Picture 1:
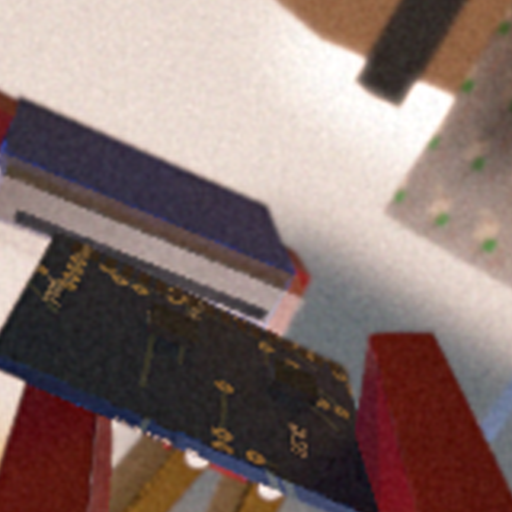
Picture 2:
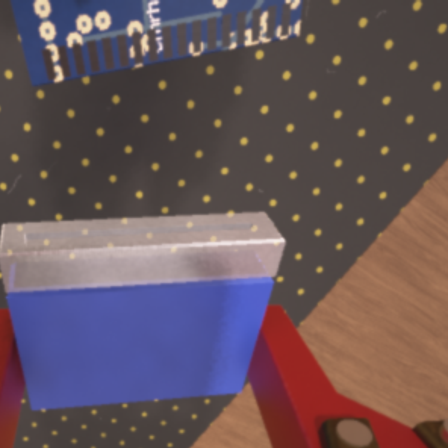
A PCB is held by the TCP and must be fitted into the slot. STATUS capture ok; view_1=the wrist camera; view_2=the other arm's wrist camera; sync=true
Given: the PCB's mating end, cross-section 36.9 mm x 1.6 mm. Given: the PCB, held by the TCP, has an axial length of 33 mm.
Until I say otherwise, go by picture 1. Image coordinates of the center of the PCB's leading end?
x=202, y=306
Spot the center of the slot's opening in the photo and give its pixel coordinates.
x=146, y=268
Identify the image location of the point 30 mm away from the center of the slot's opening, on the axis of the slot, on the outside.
x=157, y=378
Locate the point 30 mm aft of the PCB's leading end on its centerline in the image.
x=190, y=430
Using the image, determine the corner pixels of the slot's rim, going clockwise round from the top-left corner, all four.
x=17, y=208, x=269, y=310, x=263, y=322, x=12, y=221
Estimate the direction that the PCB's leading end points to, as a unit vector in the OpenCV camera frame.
[0.05, -0.51, 0.86]
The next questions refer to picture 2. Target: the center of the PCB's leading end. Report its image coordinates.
x=164, y=61
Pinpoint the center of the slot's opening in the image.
x=141, y=231
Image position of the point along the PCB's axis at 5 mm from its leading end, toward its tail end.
x=161, y=16
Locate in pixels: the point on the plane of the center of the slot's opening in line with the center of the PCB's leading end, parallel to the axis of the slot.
x=154, y=210
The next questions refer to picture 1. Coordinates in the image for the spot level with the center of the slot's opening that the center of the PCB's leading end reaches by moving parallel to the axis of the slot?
x=188, y=233
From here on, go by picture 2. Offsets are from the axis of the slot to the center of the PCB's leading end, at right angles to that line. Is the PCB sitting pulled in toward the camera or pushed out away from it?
Pushed out away from the camera, 7.2 mm.
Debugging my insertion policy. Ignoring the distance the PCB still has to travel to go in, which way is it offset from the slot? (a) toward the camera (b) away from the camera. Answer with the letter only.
b
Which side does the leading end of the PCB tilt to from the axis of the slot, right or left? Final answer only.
Right
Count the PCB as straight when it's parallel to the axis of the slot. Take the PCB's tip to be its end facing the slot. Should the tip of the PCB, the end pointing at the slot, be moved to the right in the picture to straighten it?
No
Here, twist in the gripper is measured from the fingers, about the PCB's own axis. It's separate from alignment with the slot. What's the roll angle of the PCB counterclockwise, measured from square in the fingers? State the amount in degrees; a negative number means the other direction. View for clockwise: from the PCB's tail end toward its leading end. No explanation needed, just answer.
-26
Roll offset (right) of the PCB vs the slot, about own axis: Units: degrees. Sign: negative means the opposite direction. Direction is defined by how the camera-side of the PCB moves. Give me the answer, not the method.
0
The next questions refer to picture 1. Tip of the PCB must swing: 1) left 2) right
1
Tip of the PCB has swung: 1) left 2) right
2
